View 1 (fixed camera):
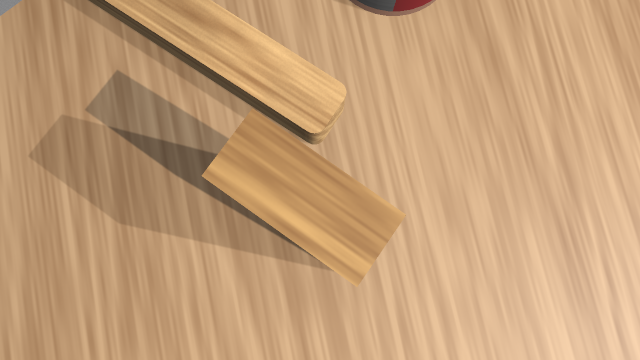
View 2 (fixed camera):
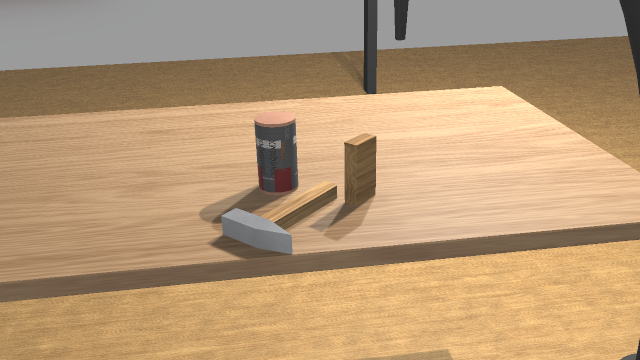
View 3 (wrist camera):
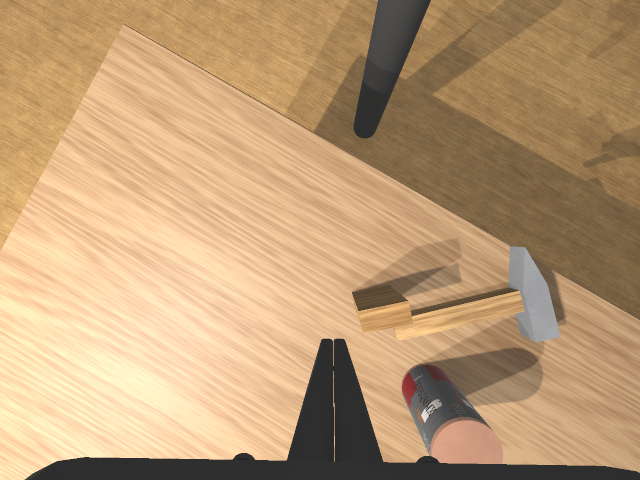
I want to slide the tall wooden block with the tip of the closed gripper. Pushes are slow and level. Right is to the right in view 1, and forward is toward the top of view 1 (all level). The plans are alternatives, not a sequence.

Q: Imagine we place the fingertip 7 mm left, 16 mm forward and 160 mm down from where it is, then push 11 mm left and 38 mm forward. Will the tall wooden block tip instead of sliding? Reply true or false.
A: true

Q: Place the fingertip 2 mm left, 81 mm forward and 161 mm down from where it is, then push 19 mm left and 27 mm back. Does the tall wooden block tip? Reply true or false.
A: true

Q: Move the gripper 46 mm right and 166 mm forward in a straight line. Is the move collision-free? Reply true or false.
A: true

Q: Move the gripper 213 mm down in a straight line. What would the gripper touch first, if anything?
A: Nothing
